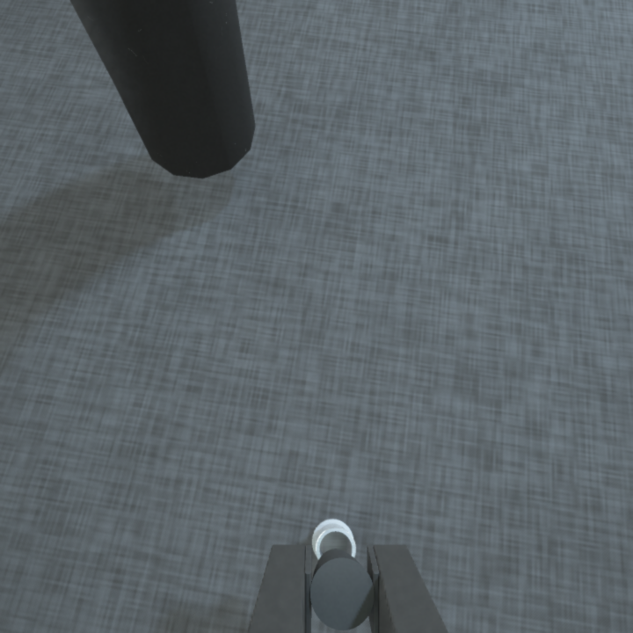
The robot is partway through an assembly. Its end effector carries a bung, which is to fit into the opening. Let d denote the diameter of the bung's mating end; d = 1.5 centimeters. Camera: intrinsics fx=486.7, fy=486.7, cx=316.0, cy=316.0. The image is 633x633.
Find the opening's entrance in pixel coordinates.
(335, 549)
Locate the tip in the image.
(335, 570)
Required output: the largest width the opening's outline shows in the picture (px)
36
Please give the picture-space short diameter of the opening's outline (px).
33
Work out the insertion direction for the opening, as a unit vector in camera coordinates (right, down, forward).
[0.00, 0.35, 0.94]
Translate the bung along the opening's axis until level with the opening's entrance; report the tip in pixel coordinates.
(330, 549)
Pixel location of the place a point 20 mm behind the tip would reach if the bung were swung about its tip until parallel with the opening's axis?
(338, 579)
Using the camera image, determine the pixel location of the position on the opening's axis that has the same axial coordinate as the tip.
(344, 569)
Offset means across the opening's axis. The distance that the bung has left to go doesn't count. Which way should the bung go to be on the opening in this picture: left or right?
right
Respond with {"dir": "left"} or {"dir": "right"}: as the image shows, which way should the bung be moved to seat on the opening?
{"dir": "right"}
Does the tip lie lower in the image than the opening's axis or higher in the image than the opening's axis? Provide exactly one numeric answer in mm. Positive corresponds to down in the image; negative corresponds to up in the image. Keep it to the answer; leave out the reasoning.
0.4
